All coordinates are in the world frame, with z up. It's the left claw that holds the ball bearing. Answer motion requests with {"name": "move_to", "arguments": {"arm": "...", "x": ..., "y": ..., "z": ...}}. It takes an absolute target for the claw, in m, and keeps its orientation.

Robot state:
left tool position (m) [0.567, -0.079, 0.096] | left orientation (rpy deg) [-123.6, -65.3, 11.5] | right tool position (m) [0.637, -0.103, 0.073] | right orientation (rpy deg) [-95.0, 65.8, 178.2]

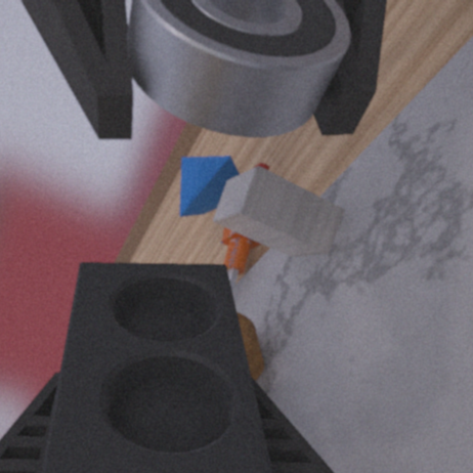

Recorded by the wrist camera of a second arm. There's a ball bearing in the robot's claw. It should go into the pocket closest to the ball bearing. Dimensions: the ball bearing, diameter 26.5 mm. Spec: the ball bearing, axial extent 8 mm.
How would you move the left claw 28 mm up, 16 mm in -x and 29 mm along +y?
{"name": "move_to", "arguments": {"arm": "left", "x": 0.551, "y": -0.050, "z": 0.124}}
